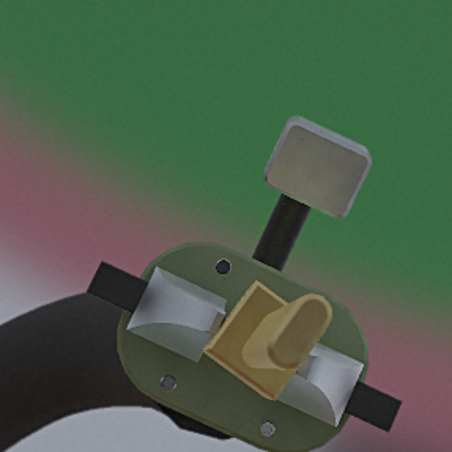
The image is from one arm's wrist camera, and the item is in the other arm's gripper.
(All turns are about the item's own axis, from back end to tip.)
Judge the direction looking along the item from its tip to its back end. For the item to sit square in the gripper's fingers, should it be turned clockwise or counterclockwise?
counterclockwise
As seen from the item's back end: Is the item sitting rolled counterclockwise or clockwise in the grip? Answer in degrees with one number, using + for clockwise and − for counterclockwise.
-11
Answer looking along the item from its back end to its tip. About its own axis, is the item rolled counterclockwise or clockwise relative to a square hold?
counterclockwise
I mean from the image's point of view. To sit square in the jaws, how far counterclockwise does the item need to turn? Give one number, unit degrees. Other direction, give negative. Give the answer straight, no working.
11
